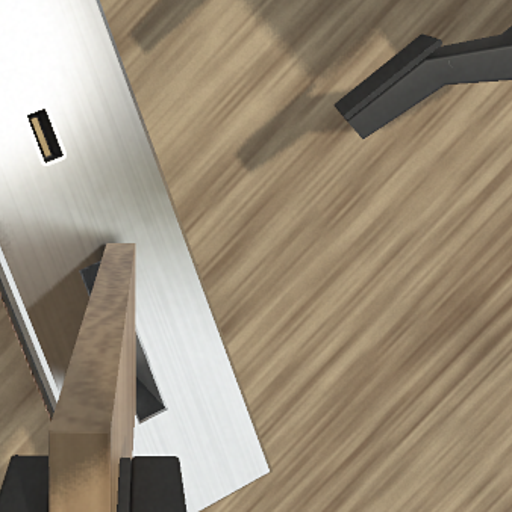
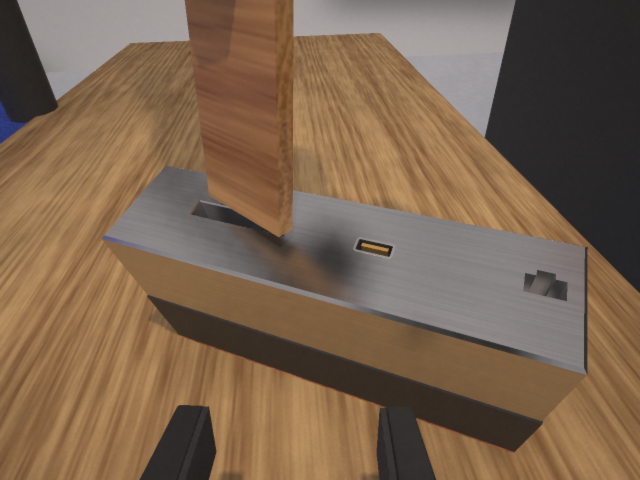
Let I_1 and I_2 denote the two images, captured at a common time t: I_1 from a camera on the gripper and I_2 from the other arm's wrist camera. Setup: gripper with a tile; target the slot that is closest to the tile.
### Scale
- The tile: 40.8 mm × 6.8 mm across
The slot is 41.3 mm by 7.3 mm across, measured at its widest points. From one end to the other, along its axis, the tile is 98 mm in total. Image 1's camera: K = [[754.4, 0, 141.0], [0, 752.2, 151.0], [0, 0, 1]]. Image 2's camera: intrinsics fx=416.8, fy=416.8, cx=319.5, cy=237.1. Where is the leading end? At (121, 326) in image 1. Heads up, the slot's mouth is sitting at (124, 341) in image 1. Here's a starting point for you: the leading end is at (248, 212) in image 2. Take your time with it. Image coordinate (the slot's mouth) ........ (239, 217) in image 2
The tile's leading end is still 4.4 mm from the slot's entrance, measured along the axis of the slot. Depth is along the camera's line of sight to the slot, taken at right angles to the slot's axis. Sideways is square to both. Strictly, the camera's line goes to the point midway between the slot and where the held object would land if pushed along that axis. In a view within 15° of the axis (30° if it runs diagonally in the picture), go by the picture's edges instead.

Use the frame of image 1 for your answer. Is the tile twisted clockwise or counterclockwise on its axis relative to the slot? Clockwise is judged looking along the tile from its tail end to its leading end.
Clockwise

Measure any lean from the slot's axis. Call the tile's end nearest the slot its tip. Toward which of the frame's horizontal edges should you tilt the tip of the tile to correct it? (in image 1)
Toward the bottom edge

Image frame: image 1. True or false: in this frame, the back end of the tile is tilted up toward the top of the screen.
False

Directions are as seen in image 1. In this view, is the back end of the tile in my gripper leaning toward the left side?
Yes

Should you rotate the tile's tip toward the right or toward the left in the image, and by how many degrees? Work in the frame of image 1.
Toward the left, 18°

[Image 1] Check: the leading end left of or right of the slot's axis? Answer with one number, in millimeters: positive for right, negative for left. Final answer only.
-2.0

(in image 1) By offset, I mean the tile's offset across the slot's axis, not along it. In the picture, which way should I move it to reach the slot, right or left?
right

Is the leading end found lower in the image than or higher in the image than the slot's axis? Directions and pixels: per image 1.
Higher

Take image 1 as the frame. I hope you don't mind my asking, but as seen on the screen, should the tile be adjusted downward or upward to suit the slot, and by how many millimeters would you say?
Downward, 4.9 mm

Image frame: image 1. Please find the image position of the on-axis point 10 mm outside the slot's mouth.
(135, 352)

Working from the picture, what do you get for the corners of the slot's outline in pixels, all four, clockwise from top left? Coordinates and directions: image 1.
(81, 271), (108, 259), (165, 408), (140, 421)

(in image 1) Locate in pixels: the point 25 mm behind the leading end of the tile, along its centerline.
(115, 364)

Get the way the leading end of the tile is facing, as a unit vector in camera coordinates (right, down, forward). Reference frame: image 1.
[0.02, -0.09, 1.00]

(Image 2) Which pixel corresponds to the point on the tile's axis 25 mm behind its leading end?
(244, 149)

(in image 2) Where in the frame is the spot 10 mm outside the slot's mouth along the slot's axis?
(232, 199)

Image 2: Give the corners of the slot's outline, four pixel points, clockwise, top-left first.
(200, 201), (290, 221), (282, 235), (190, 213)

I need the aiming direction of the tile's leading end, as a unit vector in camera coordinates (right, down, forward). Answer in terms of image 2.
[-0.04, 0.82, 0.57]

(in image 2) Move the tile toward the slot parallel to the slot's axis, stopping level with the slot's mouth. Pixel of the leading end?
(251, 219)

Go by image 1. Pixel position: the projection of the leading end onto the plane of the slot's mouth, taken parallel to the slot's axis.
(116, 322)
